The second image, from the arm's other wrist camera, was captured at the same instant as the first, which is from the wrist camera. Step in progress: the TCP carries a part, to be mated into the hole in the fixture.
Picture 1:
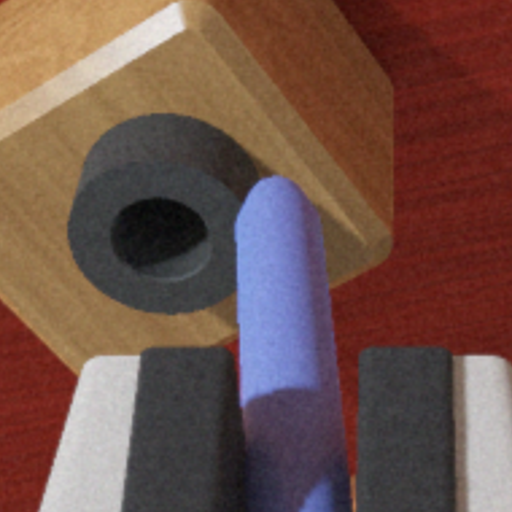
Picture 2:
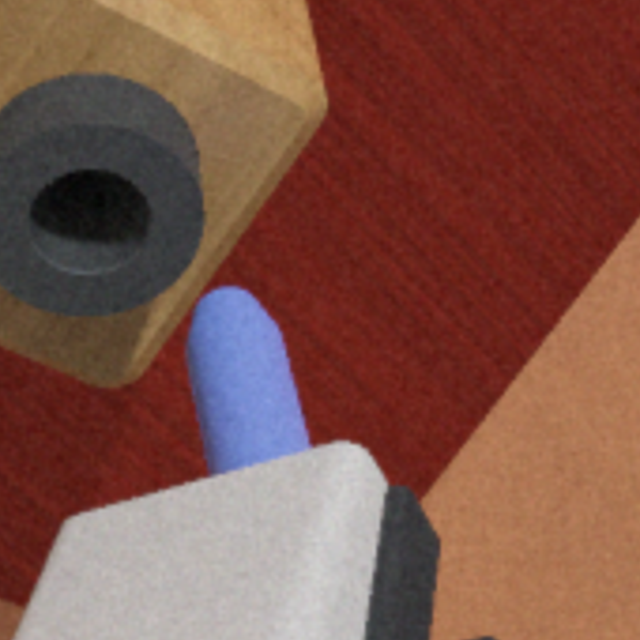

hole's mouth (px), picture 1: [161, 240]
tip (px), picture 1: [276, 201]
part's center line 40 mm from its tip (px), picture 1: [297, 487]
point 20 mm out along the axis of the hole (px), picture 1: [134, 373]
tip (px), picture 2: [226, 313]
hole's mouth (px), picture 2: [90, 222]
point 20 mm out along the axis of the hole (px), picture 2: [92, 366]
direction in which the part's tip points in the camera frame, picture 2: [-0.30, -0.52, 0.80]
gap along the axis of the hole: 2 mm
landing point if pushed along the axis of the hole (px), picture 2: [224, 296]
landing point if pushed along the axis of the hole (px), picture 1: [278, 186]

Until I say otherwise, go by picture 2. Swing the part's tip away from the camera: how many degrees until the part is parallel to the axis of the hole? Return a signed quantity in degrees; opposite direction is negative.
4

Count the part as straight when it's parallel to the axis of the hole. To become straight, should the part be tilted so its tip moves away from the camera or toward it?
It should be tilted so its tip moves away from the camera.

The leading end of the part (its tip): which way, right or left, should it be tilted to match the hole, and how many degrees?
Right, 4°

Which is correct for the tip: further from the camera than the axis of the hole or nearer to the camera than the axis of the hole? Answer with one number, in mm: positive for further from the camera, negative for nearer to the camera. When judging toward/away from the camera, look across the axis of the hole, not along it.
8

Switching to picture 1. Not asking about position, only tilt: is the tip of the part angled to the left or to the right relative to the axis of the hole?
left

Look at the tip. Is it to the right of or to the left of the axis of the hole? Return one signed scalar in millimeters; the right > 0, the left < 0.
10

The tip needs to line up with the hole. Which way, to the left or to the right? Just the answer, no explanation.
left
